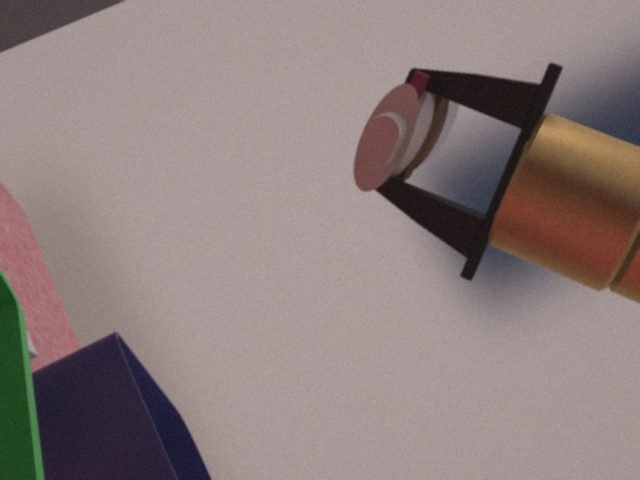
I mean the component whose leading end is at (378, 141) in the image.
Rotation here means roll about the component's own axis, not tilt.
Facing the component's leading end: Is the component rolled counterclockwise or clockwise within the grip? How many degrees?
5° clockwise
